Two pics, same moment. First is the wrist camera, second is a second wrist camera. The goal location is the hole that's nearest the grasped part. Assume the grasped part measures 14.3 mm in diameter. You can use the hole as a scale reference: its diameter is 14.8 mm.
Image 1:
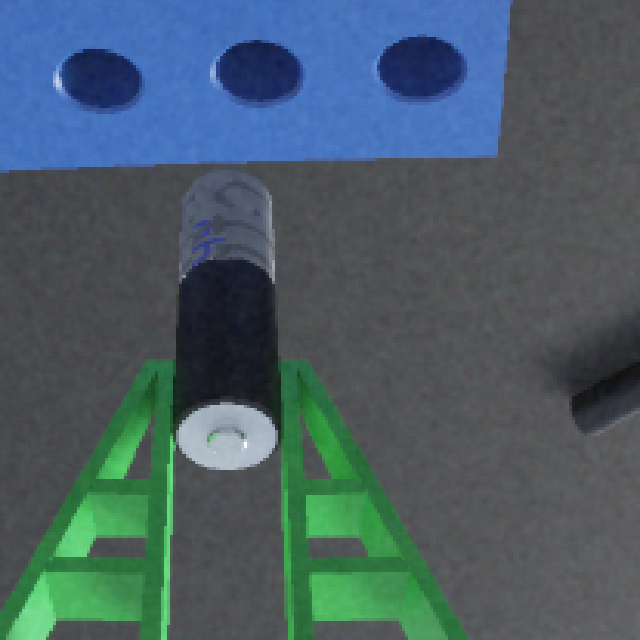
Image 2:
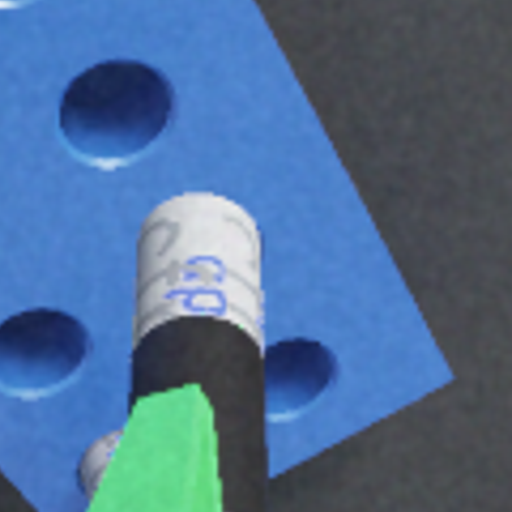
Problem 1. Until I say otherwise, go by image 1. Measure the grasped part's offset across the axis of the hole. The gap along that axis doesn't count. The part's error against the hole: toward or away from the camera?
Away

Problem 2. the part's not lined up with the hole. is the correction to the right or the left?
to the right

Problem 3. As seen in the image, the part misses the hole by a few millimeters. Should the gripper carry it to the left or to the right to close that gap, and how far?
To the right, 4 mm

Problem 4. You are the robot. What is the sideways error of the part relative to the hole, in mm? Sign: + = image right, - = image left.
-4 mm

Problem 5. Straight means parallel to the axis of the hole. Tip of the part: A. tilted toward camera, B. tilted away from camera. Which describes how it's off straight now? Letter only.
B

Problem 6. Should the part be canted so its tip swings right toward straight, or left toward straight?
Right

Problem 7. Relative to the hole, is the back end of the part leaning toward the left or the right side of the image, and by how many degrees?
Toward the right side, 3 degrees

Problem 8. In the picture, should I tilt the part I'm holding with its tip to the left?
No
